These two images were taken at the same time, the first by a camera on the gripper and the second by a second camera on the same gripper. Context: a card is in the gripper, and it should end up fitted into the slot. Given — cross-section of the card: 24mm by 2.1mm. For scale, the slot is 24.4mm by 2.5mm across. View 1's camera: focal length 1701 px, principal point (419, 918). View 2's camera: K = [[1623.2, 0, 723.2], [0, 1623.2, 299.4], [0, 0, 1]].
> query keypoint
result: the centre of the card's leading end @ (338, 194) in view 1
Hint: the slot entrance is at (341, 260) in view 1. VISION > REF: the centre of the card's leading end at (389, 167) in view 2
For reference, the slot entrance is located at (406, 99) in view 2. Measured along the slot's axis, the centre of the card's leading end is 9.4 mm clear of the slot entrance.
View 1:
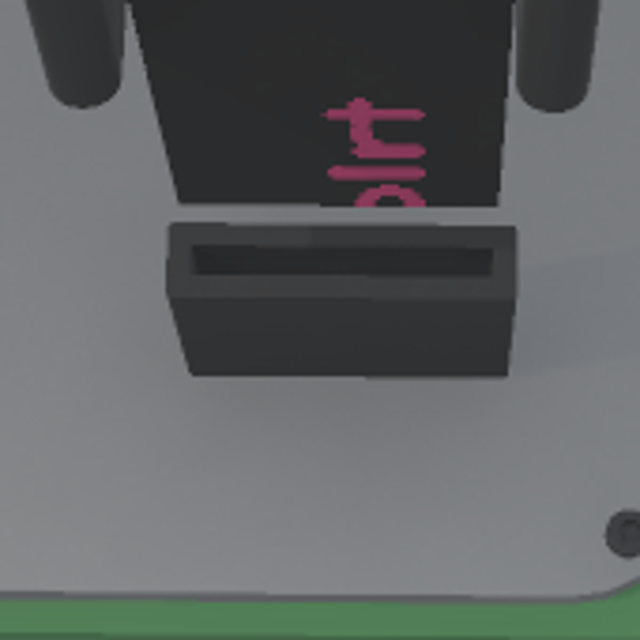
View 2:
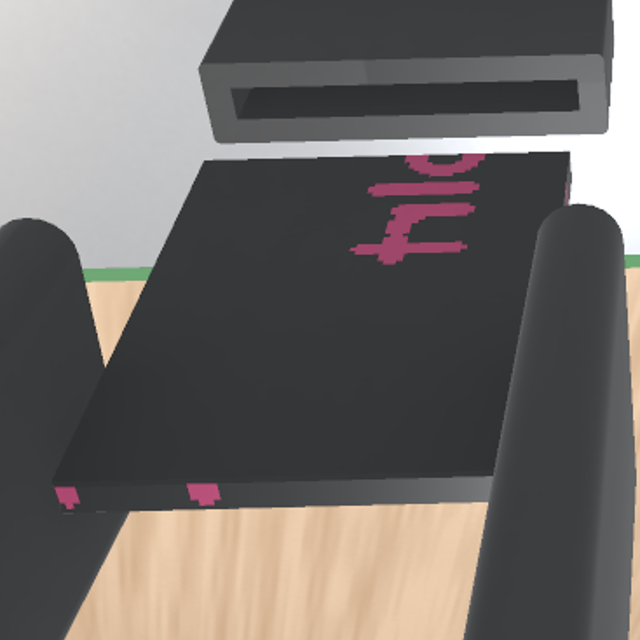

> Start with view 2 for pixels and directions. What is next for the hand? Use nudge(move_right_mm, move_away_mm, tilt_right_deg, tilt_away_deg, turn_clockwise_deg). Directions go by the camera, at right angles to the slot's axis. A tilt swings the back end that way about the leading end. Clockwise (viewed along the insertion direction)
nudge(-0.2, 0.1, 0, 0, 0)
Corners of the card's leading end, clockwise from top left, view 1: (179, 180), (498, 183), (498, 209), (178, 206)
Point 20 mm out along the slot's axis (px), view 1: (329, 107)
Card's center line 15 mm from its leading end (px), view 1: (328, 65)
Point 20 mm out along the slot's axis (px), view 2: (361, 258)
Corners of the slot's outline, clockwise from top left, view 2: (230, 88), (577, 79), (579, 110), (237, 119)
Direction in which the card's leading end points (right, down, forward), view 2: [-0.02, -0.58, 0.82]
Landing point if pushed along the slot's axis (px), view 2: (409, 99)
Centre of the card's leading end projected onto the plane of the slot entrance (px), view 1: (344, 260)
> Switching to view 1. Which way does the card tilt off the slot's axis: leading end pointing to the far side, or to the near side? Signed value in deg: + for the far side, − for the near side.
0
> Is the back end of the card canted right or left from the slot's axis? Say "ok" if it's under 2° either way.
ok
